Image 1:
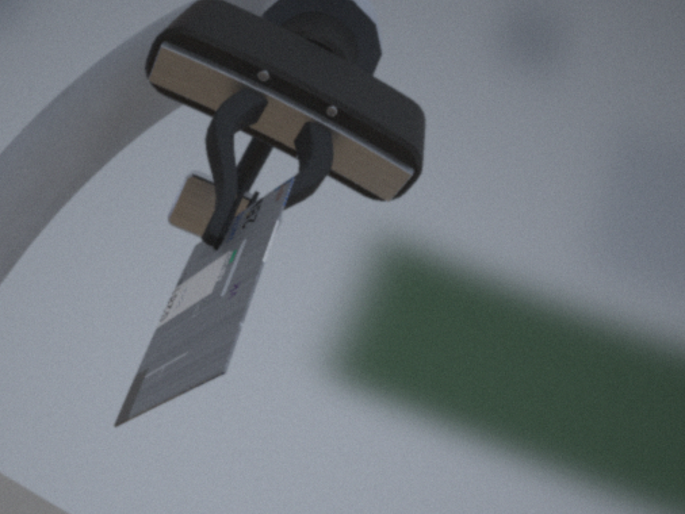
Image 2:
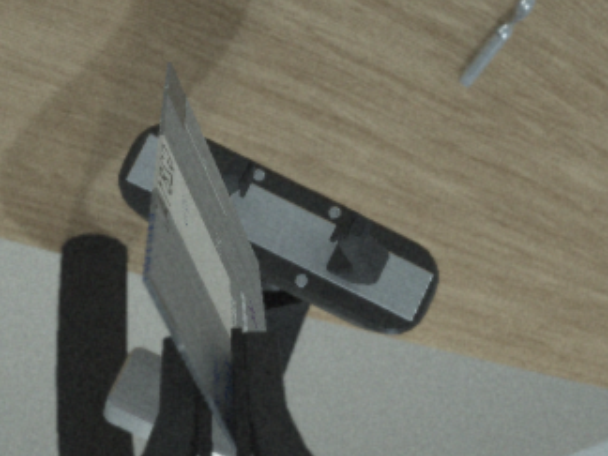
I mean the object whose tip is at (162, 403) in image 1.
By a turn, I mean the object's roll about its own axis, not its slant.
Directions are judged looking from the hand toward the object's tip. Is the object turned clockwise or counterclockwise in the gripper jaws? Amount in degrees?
counterclockwise, 20 degrees
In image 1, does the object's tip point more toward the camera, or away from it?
toward
